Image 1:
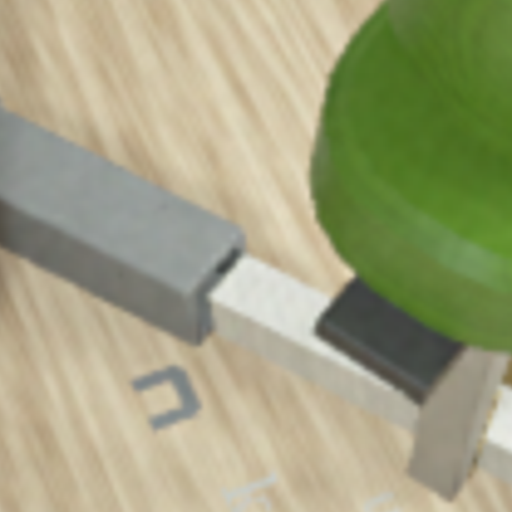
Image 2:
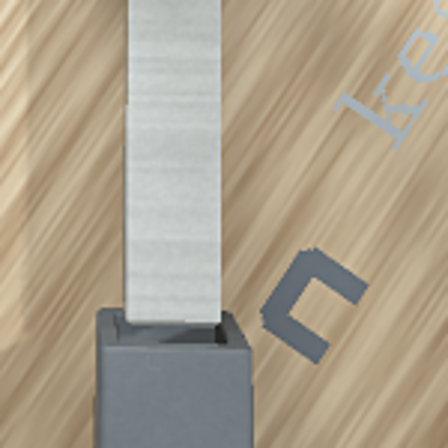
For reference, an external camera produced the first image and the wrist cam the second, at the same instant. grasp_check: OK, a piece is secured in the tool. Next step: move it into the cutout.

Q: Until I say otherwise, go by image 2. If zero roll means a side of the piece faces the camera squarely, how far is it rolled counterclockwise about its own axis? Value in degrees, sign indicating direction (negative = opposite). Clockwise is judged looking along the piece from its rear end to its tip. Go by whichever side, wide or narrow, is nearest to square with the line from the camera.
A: +5
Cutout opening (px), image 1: (220, 289)
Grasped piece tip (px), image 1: (227, 292)
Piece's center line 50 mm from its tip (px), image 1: (464, 412)
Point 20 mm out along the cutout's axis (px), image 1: (314, 336)
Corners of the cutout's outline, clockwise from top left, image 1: (237, 244), (244, 285), (203, 333), (196, 292)
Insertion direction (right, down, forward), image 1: [-0.86, -0.42, 0.29]
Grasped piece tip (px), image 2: (169, 314)
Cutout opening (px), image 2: (169, 327)
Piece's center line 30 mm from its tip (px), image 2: (170, 64)
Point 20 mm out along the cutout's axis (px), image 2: (169, 158)
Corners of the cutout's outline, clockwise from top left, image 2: (115, 312), (214, 314), (228, 343), (120, 341)
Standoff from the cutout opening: 1.5 mm
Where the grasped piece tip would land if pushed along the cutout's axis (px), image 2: (169, 327)
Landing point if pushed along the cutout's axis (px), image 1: (220, 289)
